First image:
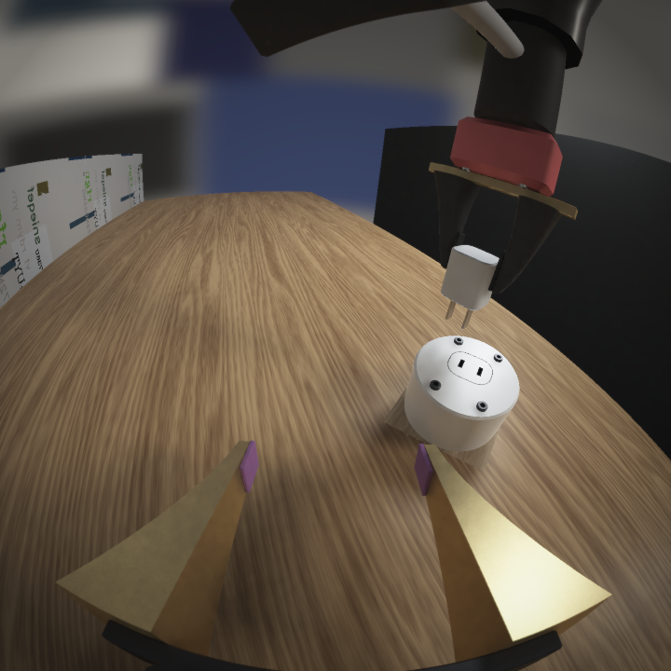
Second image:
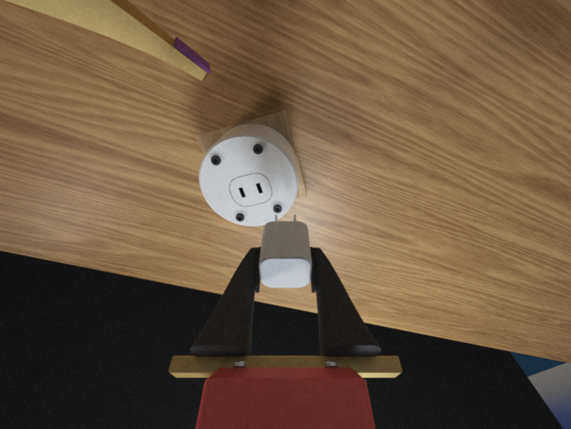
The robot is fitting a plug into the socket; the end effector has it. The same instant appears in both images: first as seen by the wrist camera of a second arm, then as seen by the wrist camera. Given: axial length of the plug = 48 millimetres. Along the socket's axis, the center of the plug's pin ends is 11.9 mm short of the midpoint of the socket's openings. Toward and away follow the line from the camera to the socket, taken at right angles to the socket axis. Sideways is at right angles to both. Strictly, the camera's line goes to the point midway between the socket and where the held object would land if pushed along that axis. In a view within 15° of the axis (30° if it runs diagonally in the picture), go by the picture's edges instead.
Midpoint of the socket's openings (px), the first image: (470,367)
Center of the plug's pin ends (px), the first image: (456,323)
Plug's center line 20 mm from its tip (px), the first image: (465,295)
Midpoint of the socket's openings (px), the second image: (250,190)
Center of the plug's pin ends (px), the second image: (285,217)
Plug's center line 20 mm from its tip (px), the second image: (285,237)
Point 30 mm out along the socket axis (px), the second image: (243,211)
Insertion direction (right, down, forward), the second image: [0.01, -0.51, 0.86]
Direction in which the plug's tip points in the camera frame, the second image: [0.00, -0.61, 0.79]
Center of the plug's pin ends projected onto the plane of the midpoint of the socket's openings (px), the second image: (285,209)
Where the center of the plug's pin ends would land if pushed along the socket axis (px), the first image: (451,337)

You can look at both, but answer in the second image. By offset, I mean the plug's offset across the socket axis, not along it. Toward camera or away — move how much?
10.4 mm toward the camera.

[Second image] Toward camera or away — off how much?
10.4 mm away from the camera.

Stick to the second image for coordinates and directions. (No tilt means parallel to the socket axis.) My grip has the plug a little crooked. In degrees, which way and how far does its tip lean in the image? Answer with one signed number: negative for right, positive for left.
2°

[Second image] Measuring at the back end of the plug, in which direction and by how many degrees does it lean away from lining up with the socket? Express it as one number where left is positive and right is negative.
-2°

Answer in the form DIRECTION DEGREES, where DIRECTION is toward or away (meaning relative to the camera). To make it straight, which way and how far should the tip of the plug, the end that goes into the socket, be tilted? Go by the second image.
away 7

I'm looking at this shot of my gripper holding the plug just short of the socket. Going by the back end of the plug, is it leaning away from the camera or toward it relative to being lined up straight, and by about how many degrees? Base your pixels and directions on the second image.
Away from the camera, 7°

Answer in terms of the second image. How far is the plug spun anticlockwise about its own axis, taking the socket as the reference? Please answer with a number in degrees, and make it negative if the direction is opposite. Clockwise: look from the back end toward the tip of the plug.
-15

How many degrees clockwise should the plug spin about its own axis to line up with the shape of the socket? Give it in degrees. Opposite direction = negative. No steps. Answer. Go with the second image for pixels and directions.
-15

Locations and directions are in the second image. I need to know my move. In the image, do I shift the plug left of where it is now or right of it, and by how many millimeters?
Left of it, 26.7 mm
